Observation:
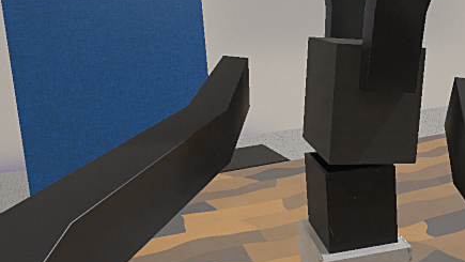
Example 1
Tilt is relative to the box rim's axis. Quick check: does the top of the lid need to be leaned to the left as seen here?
Yes.

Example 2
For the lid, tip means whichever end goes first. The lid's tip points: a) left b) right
a

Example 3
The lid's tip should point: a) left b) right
b

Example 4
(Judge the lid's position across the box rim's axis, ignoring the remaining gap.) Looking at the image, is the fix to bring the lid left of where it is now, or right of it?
The fix is to bring it left.

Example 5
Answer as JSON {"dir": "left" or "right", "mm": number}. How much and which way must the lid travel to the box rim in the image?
{"dir": "left", "mm": 2.4}

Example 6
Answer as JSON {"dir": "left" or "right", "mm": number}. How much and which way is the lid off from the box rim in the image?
{"dir": "right", "mm": 2.4}
